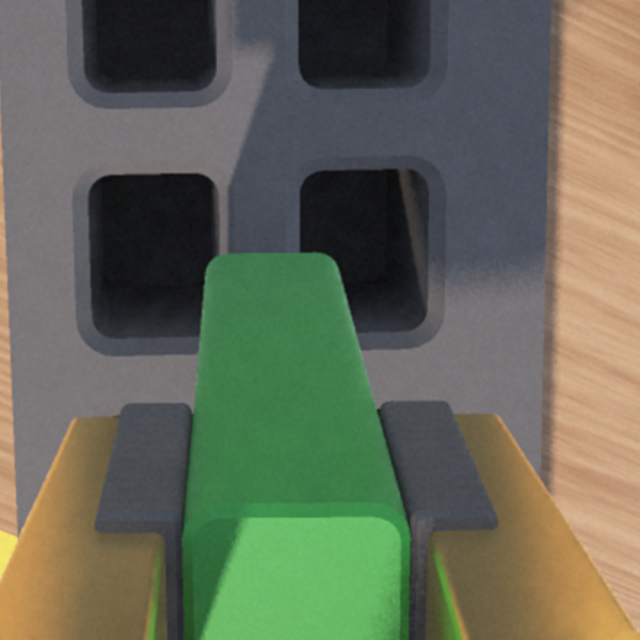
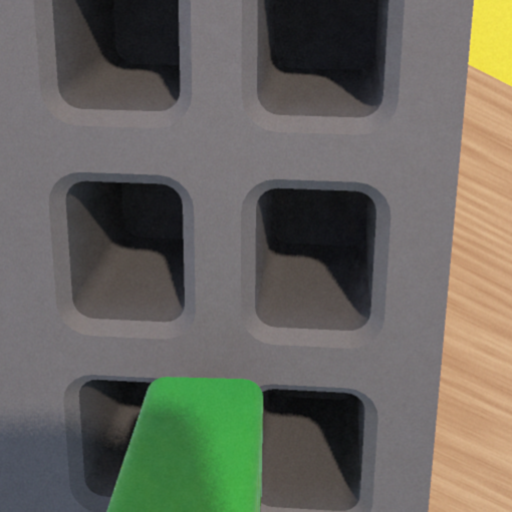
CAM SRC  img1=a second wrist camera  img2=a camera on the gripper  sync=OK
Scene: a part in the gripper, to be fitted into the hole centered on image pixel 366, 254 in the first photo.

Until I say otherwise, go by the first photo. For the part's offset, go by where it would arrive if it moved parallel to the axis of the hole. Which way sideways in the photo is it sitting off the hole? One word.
left

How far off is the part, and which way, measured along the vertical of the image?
9 mm toward the bottom

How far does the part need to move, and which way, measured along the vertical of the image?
9 mm toward the top

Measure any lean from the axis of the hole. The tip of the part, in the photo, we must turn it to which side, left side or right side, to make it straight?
left

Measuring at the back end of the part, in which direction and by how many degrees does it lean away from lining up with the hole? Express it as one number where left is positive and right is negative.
+3°

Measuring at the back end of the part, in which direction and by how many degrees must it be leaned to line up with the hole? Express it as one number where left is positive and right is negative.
-3°

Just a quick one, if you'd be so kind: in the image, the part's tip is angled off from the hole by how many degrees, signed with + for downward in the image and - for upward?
-4°
